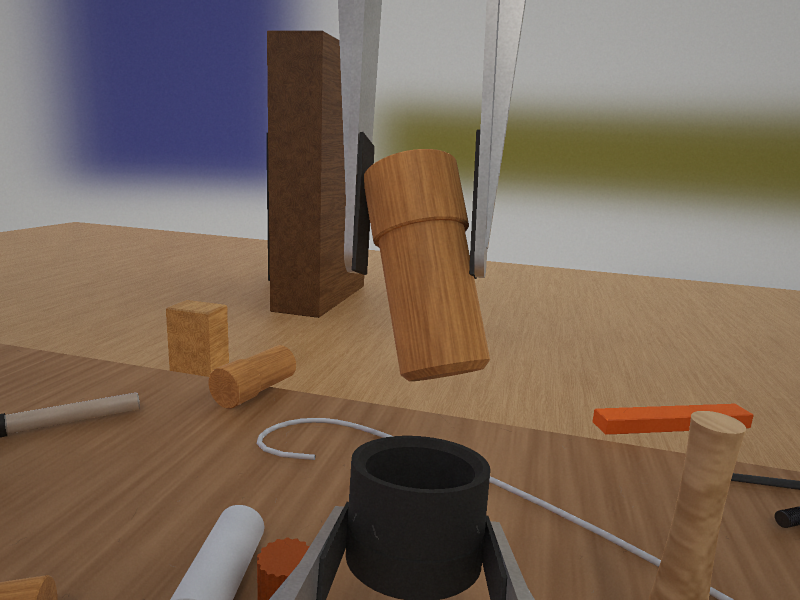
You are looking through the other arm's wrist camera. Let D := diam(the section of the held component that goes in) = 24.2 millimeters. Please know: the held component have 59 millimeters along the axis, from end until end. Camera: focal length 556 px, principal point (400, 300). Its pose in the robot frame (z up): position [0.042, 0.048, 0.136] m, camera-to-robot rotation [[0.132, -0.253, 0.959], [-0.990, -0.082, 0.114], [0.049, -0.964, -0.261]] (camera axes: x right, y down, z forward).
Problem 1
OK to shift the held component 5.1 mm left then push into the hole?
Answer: Not yet. Tilt the held component's back end 15 degrees right and 17 degrees toward the camera, pivoting on its tip. Then make that move, and push it straight in.

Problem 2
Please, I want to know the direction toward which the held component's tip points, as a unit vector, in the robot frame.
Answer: [-0.41, -0.26, -0.88]

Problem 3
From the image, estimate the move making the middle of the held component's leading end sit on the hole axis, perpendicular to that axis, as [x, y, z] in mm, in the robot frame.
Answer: [0.9, 5.1, -0.1]

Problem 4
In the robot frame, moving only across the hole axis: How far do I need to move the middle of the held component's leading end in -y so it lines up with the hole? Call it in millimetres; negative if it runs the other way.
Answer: -5.1

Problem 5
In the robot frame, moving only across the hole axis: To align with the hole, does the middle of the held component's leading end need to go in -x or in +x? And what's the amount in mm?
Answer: +x, 0.9 mm

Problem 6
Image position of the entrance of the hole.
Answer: (420, 460)

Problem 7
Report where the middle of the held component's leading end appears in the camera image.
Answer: (446, 375)

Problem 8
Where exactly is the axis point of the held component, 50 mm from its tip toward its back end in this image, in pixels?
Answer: (414, 199)

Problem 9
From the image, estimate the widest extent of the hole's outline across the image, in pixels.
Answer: 110 px

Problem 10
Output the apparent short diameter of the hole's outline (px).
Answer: 44 px

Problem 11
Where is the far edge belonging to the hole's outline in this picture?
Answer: (423, 441)

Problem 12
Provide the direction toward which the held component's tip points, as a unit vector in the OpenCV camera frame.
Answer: [0.16, 0.97, -0.19]

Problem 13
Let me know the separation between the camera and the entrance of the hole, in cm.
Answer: 15.8 cm

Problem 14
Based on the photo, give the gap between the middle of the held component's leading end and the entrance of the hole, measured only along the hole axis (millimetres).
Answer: 24.7 mm
